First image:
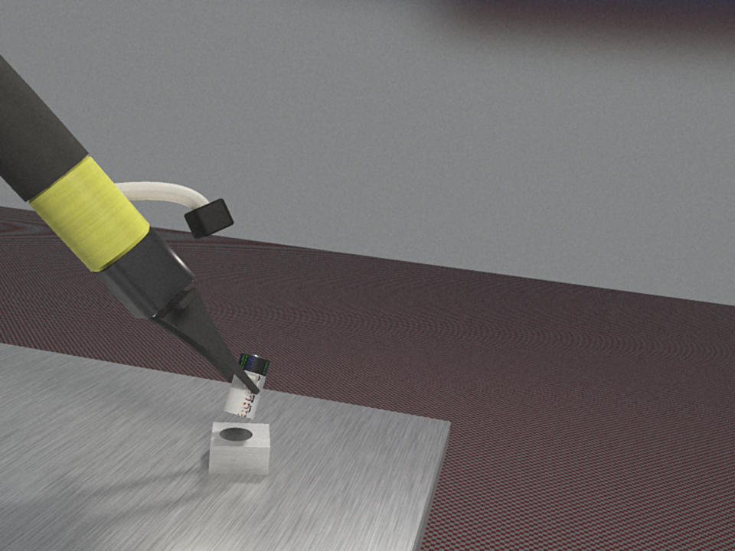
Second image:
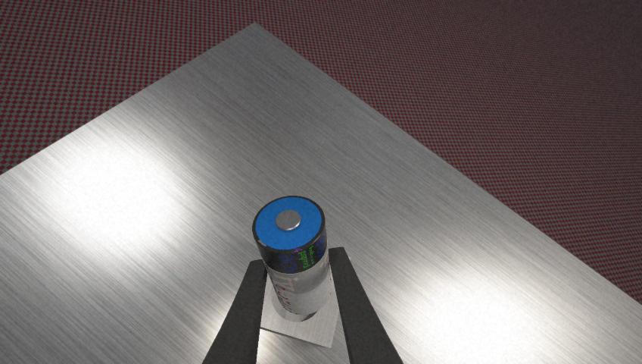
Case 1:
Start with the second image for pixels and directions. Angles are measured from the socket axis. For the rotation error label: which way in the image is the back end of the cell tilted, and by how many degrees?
Left, 17°
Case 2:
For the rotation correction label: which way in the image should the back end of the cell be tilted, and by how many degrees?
Right, 17°
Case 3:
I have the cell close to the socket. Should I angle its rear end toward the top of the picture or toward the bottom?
Bottom
